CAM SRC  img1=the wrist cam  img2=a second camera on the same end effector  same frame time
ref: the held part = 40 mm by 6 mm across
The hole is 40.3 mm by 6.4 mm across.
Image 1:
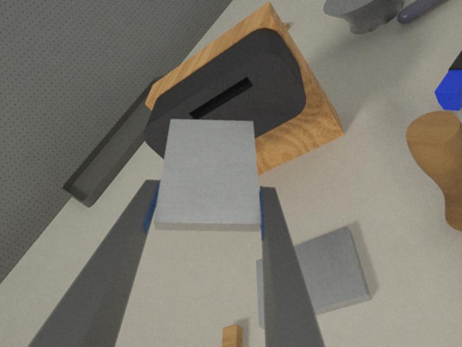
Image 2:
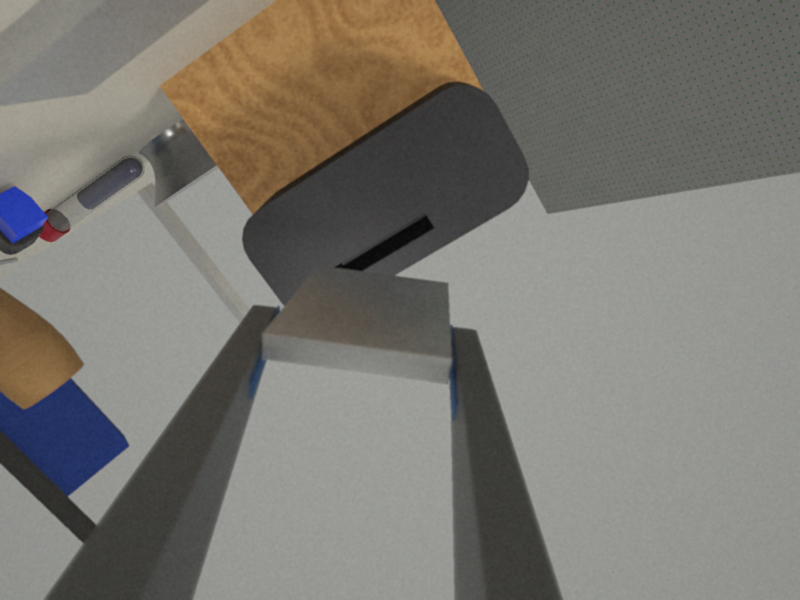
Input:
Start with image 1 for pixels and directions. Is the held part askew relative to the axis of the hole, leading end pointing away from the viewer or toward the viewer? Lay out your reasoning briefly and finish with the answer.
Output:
If it were straight, the held part would be seen about 36° from end-on
It's seen about 40° from end-on
Its rear end leans 40 - 36 = 4° away from the viewer, so its leading end points toward the viewer
=> toward

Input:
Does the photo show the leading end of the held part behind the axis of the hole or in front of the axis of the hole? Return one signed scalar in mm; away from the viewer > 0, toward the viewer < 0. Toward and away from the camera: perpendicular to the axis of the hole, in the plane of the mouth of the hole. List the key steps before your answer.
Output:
Image 1: leading end at [212, 124], hole at [220, 100]
Image 2: leading end at [381, 283], hole at [379, 250]
Let g be the gap along the axis, d the offset away from image 1's camera, and s the offset to the right in image 1
s ≈ -2.3 mm
In image 1 it looks 12.3 mm out along the axis: 0.53 g + 0.85 d + 0.01 s = 12.3
In image 2 it looks 9.7 mm out along the axis: 0.3 g - 0.95 d - 0.05 s = 9.7
Solving: g = 26.2 mm, d = -1.8 mm
=> -1.8

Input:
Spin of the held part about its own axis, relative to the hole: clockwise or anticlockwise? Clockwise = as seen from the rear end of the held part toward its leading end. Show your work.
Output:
Across its leading end, its midline runs from [171, 123] to [252, 125]
Matched to the hole, that would run from [181, 142] to [245, 104]
So it's rolled about 39° clockwise
=> clockwise

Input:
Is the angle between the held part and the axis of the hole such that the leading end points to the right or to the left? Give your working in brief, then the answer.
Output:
Leading end at [212, 124]
50 mm back along its center line: [208, 207]
If it were straight, that would be at [201, 200]
The difference has a component of 8.4 px to the right
At about 2.56 px/mm, that's 8.4 / 2.56 = 3.3 mm
Its rear end leans asin(3.3 / 50) = 4° that way, so its leading end points to the left
=> left
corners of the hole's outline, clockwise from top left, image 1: [188, 113], [247, 76], [253, 85], [195, 121]
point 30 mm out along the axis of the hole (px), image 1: [215, 133]
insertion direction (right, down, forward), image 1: [0.04, -0.69, 0.72]
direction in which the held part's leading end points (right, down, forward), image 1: [-0.01, -0.74, 0.67]
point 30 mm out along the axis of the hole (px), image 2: [374, 280]
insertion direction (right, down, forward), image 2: [0.01, -0.37, 0.93]
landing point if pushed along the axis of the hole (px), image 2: [385, 257]
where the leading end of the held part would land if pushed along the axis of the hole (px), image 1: [216, 96]
